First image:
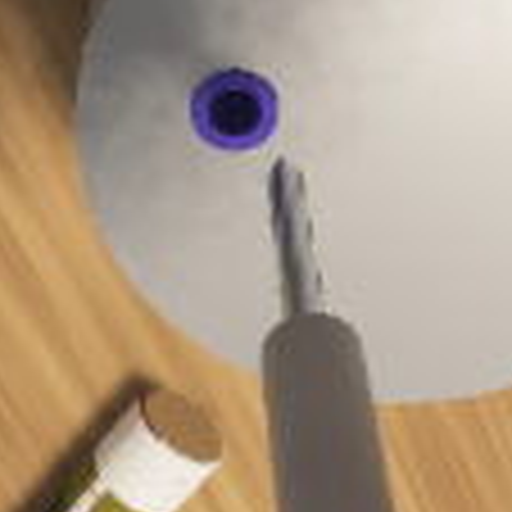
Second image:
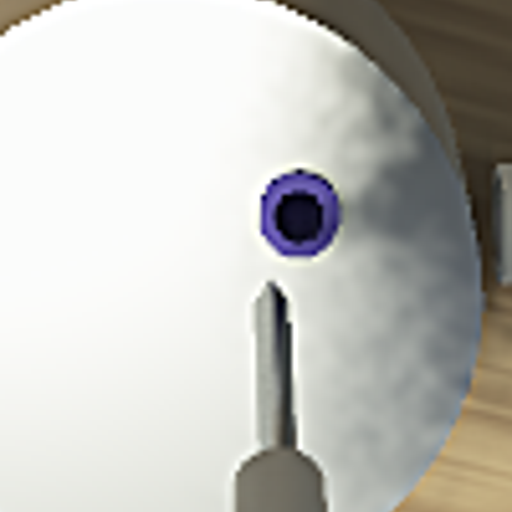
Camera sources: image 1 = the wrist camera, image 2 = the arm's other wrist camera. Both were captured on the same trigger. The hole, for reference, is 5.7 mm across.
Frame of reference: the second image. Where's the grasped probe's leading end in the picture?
(270, 281)

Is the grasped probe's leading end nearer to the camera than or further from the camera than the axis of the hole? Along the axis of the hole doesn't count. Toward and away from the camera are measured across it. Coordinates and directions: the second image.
Further

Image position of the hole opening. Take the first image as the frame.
(234, 113)

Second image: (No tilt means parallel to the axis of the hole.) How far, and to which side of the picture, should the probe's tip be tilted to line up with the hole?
2° to the right

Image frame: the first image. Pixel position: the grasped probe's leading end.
(280, 158)

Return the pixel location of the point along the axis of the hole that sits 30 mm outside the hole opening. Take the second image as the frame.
(299, 324)

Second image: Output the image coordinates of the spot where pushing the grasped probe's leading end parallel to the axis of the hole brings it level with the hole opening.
(271, 249)

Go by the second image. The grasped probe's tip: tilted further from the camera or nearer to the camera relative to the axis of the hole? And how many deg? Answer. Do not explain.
5° nearer

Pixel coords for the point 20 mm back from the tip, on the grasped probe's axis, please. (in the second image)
(274, 373)

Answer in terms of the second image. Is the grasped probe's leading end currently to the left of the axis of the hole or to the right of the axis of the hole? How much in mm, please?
3 mm left

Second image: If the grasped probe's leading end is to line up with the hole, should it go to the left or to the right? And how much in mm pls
3 mm right

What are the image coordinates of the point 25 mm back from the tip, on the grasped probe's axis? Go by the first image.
(298, 269)

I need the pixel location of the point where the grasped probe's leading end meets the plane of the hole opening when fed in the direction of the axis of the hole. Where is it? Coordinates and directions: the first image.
(279, 116)

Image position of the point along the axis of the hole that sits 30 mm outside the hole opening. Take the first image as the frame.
(232, 259)

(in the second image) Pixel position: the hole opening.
(299, 217)

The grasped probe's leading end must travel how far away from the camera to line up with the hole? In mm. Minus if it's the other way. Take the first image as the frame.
0
